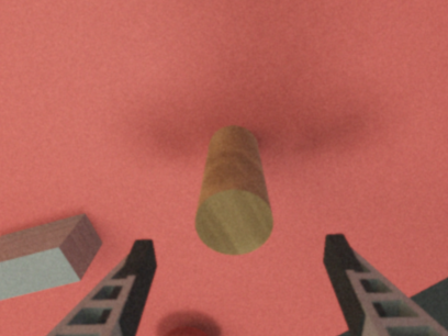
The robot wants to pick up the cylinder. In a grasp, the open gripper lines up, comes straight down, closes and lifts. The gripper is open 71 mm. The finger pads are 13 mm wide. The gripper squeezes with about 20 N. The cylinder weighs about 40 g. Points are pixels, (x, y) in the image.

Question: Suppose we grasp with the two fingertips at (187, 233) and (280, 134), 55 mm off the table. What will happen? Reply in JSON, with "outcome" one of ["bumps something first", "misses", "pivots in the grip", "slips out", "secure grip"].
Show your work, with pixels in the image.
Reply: Way in: clear.
The fingers overlap it by 27 mm from their tips.
Width at the pads: 31 mm
Once gripped, the pads press on it head-on.
Weight: about 40 g
Center of mass: (233, 177), 2 mm horizontally from the middle of where it's gripped
The pads can hold that.
Answer: {"outcome": "secure grip"}
